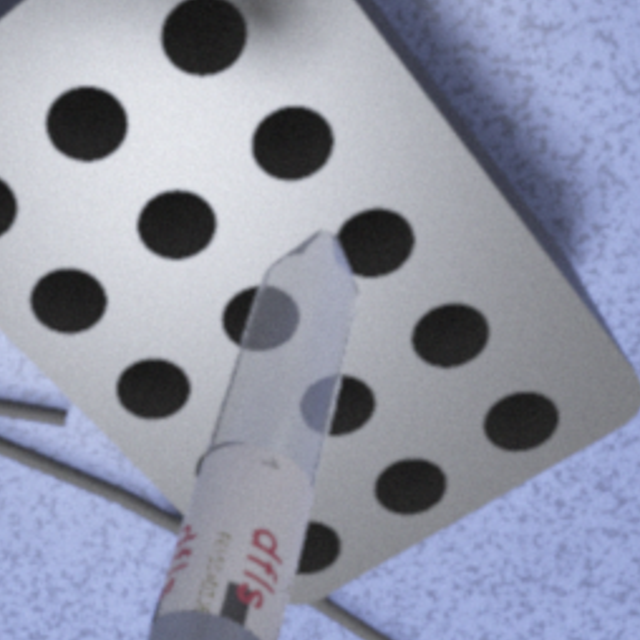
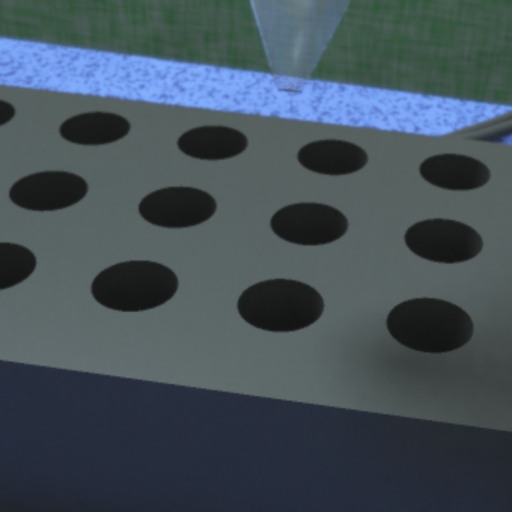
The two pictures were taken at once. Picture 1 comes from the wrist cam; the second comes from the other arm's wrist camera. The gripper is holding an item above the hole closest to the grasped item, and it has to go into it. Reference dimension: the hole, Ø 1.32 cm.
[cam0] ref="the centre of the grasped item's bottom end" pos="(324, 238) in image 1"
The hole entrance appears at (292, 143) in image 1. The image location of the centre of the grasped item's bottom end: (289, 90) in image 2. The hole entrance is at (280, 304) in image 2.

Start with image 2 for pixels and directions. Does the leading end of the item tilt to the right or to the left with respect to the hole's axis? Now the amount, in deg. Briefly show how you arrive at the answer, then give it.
Leading end at (289, 90)
10 mm back along its center line: (297, 8)
If it were straight, that would be at (289, 13)
The difference has a component of 7.9 px to the right
At about 8.18 px/mm, that's 7.9 / 8.18 = 1.0 mm
Its rear end leans asin(1.0 / 10) = 6° that way, so its leading end points to the left
Answer: Left, 6°

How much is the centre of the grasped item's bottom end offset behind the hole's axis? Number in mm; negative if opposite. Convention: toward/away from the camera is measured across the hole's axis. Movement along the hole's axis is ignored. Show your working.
Image 2: leading end at (289, 90), hole at (280, 304)
Image 1: leading end at (324, 238), hole at (292, 143)
Let g be the gap along the axis, d the offset away from image 2's camera, and s the offset to the right in image 2
s ≈ 1.3 mm
In image 2 it looks 27.3 mm out along the axis: 0.79 g + 0.61 d = 27.3
In image 1 it looks 0.8 mm across the axis (right is positive): -0.83 d - 0.55 s = 0.8
Solving: g = 36.0 mm, d = -1.8 mm
Answer: -1.8

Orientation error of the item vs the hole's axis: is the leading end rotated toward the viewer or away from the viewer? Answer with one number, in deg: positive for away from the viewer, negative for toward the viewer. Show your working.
If it were straight, the item would be seen about 64° from end-on
It's seen about 83° from end-on
Its rear end leans 83 - 64 = 19° away from the viewer, so its leading end points toward the viewer
Answer: -19

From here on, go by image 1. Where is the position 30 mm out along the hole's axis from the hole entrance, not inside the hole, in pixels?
(316, 232)

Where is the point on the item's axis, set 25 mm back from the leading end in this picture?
(289, 365)

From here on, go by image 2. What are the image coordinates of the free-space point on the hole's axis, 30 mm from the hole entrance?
(279, 126)

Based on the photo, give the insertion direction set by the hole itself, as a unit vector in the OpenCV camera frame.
[-0.05, 0.75, 0.66]

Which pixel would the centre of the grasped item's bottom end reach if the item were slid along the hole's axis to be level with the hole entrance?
(289, 311)

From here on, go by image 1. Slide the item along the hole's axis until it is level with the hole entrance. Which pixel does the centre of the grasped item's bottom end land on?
(294, 131)
